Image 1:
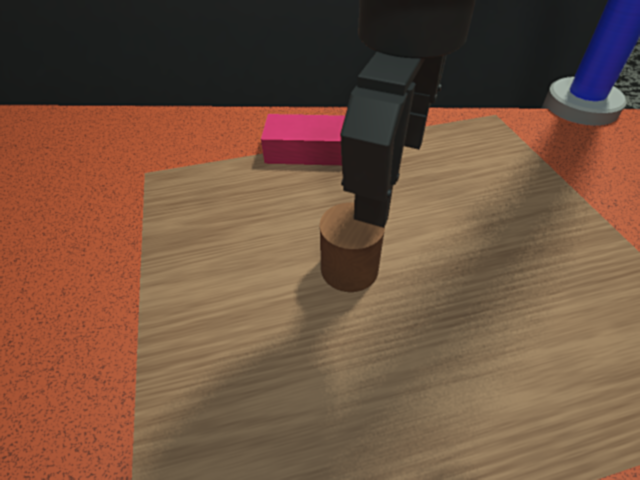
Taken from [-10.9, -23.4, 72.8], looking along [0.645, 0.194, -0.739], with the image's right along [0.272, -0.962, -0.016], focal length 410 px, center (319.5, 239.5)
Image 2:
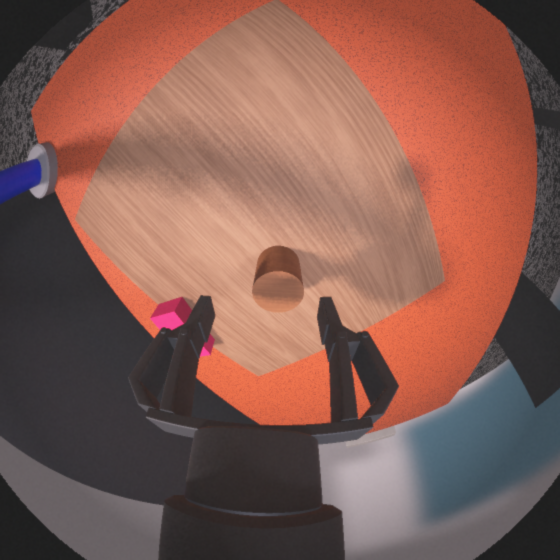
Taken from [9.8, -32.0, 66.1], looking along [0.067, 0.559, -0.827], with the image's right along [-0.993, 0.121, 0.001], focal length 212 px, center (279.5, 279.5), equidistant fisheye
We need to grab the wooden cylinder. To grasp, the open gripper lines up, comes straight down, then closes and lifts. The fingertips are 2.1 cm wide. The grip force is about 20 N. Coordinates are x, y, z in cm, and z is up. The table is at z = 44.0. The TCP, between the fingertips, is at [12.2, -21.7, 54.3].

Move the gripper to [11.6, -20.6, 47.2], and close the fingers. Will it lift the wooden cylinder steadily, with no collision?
Yes

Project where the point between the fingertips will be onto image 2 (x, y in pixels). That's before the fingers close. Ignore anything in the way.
[275, 269]

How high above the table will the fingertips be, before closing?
3.2 cm

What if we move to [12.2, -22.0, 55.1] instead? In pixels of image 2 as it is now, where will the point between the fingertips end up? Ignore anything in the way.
[263, 312]

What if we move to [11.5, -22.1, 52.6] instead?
[274, 289]
